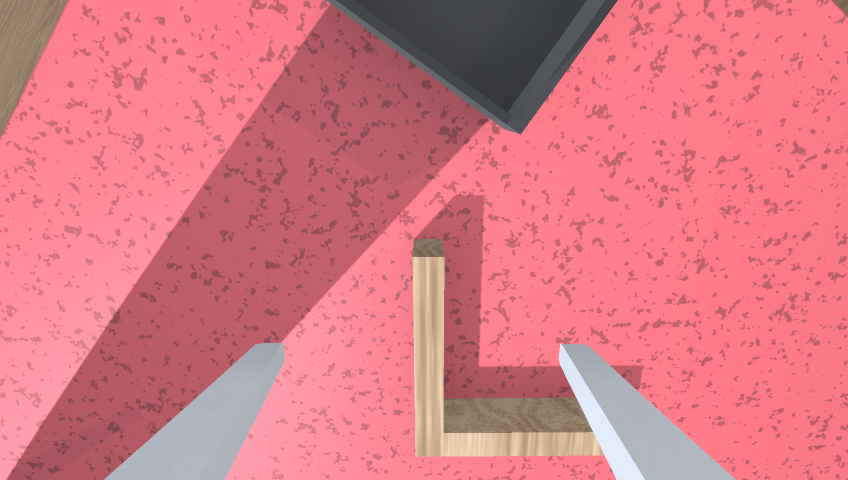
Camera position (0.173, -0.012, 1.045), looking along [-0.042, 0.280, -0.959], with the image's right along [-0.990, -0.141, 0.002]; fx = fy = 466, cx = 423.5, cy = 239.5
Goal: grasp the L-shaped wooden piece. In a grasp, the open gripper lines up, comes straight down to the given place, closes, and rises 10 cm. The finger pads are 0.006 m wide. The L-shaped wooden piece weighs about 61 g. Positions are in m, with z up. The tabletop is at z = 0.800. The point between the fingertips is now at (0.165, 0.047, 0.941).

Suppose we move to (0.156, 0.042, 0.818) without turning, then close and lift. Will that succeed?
No

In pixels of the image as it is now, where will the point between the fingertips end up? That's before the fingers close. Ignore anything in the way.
(441, 219)

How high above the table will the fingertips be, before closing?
0.018 m

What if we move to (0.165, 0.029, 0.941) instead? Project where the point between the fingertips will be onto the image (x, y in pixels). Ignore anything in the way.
(432, 285)

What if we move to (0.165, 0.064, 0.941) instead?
(412, 408)

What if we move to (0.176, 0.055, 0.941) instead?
(374, 374)

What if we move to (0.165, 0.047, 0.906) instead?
(422, 294)

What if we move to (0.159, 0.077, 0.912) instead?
(429, 389)

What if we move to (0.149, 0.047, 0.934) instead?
(481, 346)

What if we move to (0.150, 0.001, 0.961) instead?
(539, 195)
